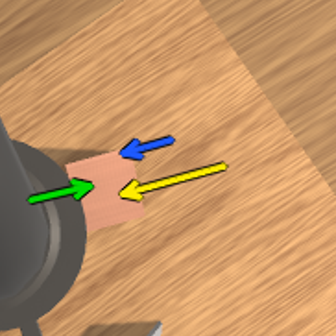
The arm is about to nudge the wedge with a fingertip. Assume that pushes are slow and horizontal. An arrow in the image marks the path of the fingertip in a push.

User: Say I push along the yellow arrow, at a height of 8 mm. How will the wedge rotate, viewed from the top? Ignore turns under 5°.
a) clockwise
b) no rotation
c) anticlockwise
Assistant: a
